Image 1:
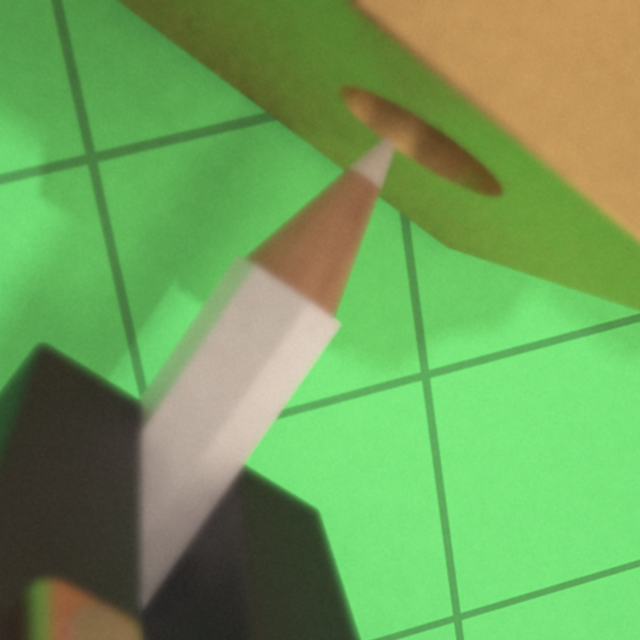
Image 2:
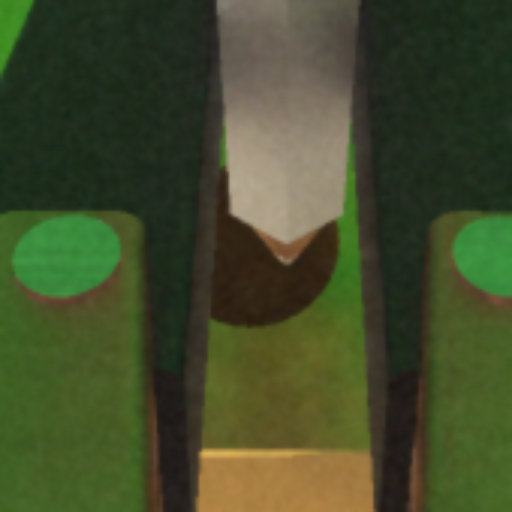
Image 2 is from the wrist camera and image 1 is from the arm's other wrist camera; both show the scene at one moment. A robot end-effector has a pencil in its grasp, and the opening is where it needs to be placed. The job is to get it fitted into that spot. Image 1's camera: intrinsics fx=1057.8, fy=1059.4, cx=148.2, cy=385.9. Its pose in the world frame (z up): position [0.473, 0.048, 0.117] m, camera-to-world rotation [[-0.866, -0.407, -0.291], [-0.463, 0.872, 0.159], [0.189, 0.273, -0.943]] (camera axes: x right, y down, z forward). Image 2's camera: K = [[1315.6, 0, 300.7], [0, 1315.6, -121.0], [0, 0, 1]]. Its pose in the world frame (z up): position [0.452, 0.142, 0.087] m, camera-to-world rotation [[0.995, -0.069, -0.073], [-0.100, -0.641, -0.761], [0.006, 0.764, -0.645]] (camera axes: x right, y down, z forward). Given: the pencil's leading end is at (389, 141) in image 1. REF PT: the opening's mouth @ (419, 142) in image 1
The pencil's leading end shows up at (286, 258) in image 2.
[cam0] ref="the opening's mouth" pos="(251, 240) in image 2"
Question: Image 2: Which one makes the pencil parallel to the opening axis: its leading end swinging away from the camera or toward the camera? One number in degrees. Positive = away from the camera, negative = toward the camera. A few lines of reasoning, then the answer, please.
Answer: If it were straight, the pencil would be seen about 24° from end-on
It's seen about 24° from end-on
Its back end leans 24 - 24 = 0°
Answer: 0

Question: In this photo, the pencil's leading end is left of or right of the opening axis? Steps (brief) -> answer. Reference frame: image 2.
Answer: Leading end at (286, 258), opening at (251, 240)
Gap along the axis ≈ 1.8 mm
Pushed straight in, it lands at (286, 267)
Its miss has a component of 34.7 px right
Scale that way ≈ 11.51 px/mm
Offset = 34.7 / 11.51 = 3.0 mm
Answer: right

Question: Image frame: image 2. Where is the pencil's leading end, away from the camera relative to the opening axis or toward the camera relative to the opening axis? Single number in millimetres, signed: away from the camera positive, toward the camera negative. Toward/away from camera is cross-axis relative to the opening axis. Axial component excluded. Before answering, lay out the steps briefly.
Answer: Image 2: leading end at (286, 258), opening at (251, 240)
Image 1: leading end at (389, 141), opening at (419, 142)
Let g be the gap along the axis, d the offset away from image 2's camera, and s the offset to the right in image 2
s ≈ 3.0 mm
In image 2 it looks -1.6 mm out along the axis: 0.42 g + 0.91 d - 0.03 s = -1.6
In image 1 it looks 1.1 mm out along the axis: 0.98 g + 0.18 d - 0.07 s = 1.1
Solving: g = 1.8 mm, d = -2.5 mm
Answer: -2.5
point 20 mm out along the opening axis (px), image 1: (276, 350)
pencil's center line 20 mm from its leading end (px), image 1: (242, 356)
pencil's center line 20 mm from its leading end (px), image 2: (287, 143)
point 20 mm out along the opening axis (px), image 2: (246, 126)
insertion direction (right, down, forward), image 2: [-0.01, 0.64, 0.76]
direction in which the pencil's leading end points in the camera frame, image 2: [-0.01, 0.64, 0.76]
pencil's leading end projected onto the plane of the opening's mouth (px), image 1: (404, 121)

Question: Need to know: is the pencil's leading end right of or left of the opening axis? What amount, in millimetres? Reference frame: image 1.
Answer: 1.9 mm left

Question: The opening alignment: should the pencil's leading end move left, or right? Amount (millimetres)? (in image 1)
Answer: 1.9 mm right
